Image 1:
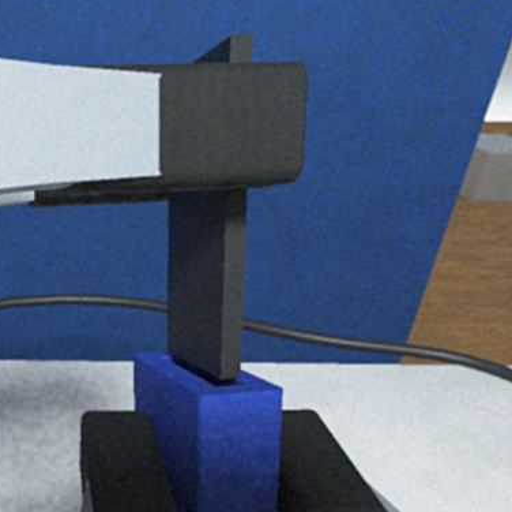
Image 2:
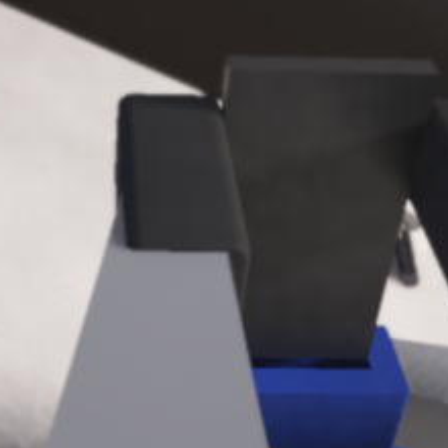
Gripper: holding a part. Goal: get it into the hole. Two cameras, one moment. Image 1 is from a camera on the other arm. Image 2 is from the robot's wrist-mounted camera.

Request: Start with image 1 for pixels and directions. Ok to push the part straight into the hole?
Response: Yes. It's lined up and straight, so guide it straight in.
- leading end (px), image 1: (199, 364)
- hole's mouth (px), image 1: (197, 368)
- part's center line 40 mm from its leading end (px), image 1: (206, 70)
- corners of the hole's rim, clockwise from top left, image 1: (160, 356), (183, 354), (244, 384), (216, 387)
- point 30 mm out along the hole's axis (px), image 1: (201, 156)
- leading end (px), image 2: (280, 350)
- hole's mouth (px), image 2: (279, 356)
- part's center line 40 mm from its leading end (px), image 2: (330, 76)
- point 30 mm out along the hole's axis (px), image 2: (314, 163)
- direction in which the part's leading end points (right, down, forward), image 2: [-0.03, 0.85, 0.53]
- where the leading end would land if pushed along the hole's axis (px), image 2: (279, 355)
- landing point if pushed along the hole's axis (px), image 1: (199, 368)
